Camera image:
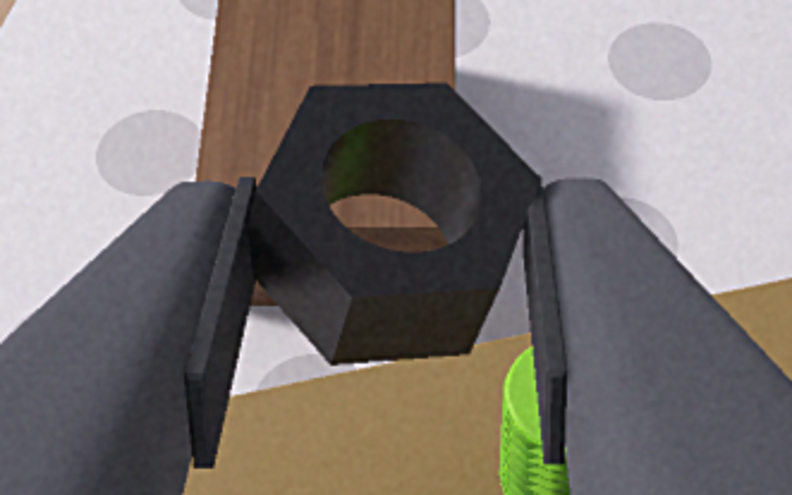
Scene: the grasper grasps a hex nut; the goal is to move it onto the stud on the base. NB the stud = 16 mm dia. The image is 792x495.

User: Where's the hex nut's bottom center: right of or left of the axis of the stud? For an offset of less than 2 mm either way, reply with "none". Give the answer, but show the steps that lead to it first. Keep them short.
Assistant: Bottom at (378,257), stud at (568,390)
Gap along the axis ≈ 26.4 mm
Pushed straight on, it lands at (387,378)
Its miss has a component of 181.4 px left
Scale that way ≈ 8.25 px/mm
Offset = 181.4 / 8.25 = 22.0 mm
Final answer: left
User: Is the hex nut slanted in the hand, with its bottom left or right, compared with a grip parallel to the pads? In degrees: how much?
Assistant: 13° left
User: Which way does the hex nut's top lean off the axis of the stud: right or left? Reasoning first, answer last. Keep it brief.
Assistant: Bottom at (378,257)
10 mm back along its center line: (395,204)
If it were straight, that would be at (374,202)
The difference has a component of 21.4 px right
At about 9.8 px/mm, that's 21.4 / 9.8 = 2.2 mm
Its top leans asin(2.2 / 10) = 13° that way, so its bottom points left
Final answer: right
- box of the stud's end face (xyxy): [509, 339, 628, 443]
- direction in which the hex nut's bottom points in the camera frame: [-0.23, 0.56, 0.79]
